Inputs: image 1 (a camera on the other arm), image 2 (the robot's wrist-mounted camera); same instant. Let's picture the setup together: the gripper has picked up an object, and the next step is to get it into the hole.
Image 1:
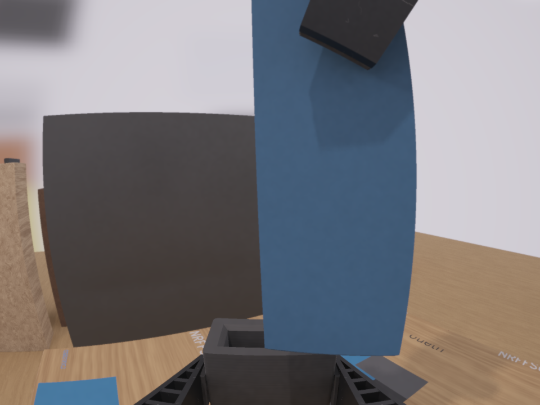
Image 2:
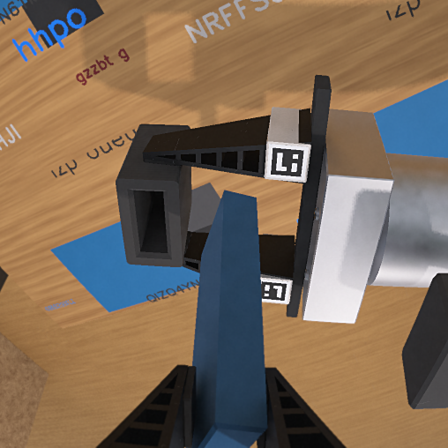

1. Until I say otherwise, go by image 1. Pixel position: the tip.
(332,343)
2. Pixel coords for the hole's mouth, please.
(270,335)
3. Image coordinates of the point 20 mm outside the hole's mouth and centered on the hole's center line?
(270,289)
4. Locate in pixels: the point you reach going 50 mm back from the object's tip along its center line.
(336,147)
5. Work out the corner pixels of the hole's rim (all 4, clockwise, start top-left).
(227,326), (312,326), (316,343), (223,343)
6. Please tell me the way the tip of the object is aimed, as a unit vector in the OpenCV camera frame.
[0.04, 0.99, 0.13]
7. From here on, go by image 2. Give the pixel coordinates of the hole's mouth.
(150,226)
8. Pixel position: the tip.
(227,226)
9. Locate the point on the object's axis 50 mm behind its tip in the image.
(224,333)
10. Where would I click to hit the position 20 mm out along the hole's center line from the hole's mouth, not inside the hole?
(142,256)
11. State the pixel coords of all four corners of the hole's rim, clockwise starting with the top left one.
(132,192), (162,194), (167,256), (139,254)
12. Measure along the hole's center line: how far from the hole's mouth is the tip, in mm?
18.5 mm
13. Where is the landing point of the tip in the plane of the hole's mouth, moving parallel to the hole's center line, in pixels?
(228,198)
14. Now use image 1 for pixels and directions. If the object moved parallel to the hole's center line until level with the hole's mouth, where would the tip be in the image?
(326,392)
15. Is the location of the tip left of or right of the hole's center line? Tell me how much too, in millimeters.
Right, 19.9 mm
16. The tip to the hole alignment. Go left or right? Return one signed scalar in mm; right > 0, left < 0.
-19.9
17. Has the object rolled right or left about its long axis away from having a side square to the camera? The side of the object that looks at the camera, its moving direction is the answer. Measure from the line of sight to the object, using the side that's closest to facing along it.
Left
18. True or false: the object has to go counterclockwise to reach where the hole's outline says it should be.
True.
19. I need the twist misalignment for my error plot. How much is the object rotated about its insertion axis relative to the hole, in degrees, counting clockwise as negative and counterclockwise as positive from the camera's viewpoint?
-15°
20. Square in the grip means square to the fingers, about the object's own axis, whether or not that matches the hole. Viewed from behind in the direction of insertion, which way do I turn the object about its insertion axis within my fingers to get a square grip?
Anticlockwise
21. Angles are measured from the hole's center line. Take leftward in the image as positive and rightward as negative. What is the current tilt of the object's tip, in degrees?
-2°
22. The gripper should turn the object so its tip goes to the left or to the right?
So the tip goes to the left.
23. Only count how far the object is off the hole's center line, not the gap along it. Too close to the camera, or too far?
Too close.
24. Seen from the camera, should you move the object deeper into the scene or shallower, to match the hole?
Deeper
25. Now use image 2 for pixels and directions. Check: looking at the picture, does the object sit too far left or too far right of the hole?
Too far right
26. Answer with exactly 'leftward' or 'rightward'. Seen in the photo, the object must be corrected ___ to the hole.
leftward
